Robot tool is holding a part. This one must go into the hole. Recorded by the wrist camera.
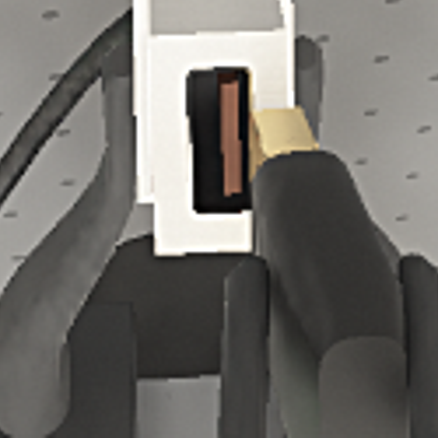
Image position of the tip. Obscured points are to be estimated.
[276, 175]
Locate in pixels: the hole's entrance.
[220, 142]
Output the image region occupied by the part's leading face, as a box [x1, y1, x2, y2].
[248, 105, 303, 245]
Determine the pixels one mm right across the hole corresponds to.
12.0
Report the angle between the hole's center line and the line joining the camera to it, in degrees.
22
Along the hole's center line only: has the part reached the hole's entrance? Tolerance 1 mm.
yes
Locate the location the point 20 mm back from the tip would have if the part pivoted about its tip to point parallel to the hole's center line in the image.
[295, 284]
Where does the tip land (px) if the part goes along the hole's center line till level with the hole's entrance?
[275, 172]
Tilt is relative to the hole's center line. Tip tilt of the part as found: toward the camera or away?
As found, the tip is tilted 3° toward the camera.
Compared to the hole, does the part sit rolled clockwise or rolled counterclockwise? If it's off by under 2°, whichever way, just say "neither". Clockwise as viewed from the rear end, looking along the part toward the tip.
neither
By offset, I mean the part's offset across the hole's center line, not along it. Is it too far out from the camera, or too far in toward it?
Too far out from the camera, 3.4 mm.
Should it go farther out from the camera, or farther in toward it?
Farther in toward the camera, 3.4 mm.
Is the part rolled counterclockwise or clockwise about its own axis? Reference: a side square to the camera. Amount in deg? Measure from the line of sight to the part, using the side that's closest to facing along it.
18° clockwise
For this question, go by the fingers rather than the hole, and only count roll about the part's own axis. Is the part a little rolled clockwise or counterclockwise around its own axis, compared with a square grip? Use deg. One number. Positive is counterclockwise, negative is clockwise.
-1
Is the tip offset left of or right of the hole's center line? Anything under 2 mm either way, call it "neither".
right
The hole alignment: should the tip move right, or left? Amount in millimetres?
4.2 mm left
